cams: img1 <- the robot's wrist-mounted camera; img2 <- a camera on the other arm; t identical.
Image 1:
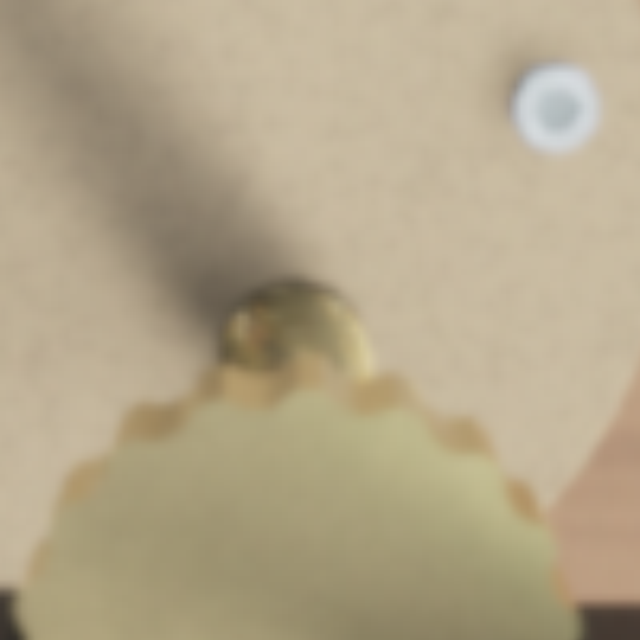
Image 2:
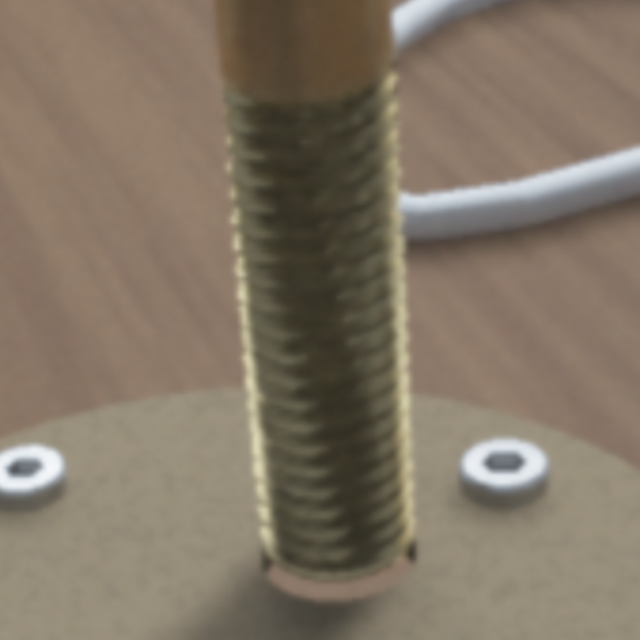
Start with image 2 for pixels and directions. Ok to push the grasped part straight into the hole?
Yes. It's lined up and straight, so push it straight in.

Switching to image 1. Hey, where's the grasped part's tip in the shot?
(294, 356)

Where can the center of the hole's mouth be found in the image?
(294, 353)

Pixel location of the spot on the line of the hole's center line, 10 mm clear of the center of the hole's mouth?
(295, 385)

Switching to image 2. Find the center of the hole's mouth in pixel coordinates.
(338, 552)

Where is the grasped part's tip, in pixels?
(337, 540)

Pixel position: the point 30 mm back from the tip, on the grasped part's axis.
(310, 115)

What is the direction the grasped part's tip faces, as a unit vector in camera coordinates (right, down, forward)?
[0.15, 0.79, 0.59]

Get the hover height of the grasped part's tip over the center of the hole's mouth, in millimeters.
1.0 mm

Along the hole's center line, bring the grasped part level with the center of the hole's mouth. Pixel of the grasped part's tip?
(338, 553)

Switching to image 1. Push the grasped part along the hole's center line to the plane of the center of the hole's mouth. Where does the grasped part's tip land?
(294, 353)
